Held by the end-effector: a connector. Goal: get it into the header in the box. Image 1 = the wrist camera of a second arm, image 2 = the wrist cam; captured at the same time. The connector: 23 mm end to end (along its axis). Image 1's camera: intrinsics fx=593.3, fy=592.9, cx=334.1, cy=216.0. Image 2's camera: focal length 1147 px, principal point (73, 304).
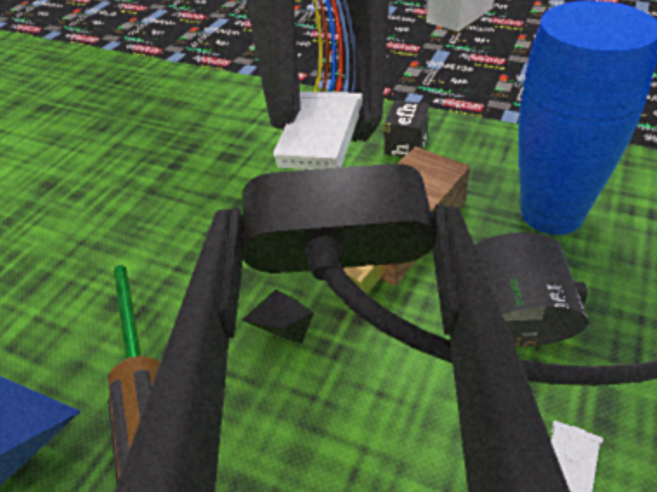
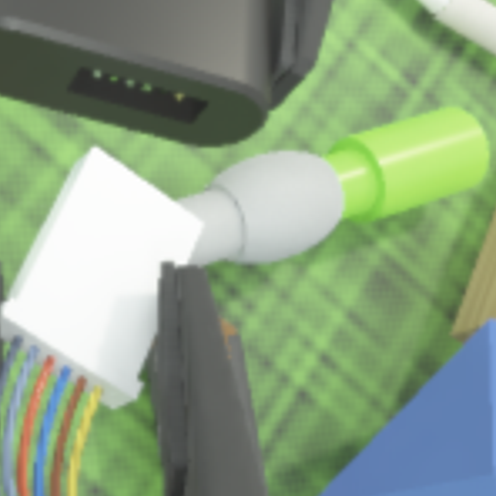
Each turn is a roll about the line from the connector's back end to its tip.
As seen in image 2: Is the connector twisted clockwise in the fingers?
Yes
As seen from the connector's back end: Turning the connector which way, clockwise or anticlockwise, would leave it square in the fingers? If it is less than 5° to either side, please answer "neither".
Anticlockwise
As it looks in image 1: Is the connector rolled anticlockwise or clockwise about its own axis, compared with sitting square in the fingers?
Anticlockwise
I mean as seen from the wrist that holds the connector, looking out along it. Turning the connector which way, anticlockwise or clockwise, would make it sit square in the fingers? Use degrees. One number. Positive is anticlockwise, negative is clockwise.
+29.3
